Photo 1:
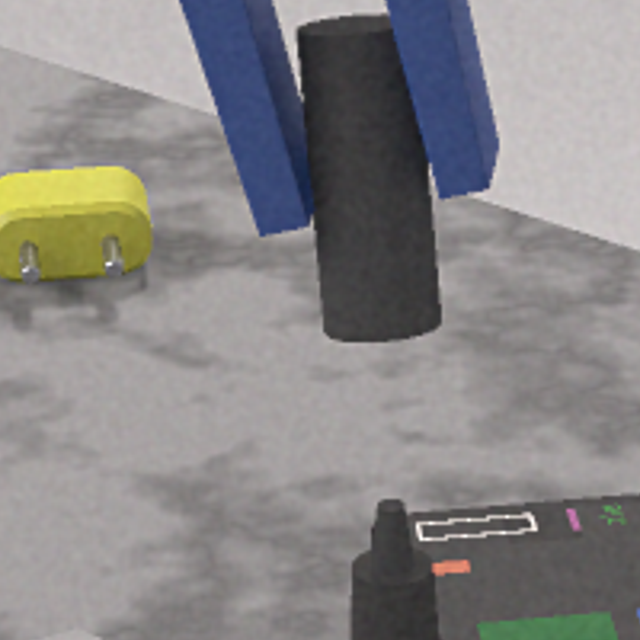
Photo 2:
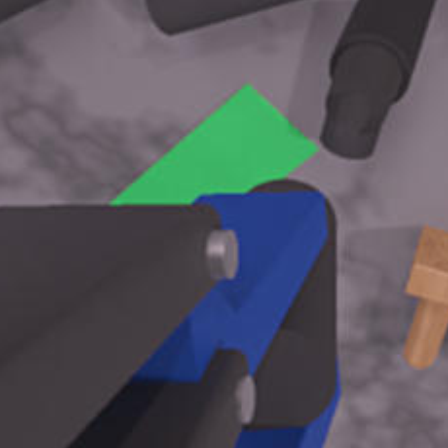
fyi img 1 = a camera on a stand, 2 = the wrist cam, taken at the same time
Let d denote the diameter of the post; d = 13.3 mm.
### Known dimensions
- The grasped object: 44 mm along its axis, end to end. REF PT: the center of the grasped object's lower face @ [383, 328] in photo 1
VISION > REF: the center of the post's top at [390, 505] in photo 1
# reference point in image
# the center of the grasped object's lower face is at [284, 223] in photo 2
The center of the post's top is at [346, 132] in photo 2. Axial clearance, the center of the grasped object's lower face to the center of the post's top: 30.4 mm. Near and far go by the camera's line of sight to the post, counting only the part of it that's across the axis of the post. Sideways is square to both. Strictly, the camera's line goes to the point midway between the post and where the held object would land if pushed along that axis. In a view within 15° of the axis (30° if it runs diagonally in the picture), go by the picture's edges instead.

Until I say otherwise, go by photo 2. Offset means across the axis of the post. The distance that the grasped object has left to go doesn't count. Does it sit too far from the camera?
Yes.
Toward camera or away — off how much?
2 mm away from the camera.
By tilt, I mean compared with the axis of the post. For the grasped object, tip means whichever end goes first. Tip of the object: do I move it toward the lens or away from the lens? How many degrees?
Toward the lens, 9°
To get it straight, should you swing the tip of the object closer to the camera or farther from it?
closer
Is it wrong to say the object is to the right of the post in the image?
Yes
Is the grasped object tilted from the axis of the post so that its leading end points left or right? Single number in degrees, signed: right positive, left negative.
-8
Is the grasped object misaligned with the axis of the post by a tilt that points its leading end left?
Yes
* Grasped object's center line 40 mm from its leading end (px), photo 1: [358, 49]
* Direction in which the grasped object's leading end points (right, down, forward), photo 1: [0.08, 0.98, 0.20]
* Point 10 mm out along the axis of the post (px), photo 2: [335, 159]
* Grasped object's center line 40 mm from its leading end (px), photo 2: [272, 366]
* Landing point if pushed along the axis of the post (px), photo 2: [323, 133]
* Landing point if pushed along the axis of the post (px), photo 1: [389, 519]
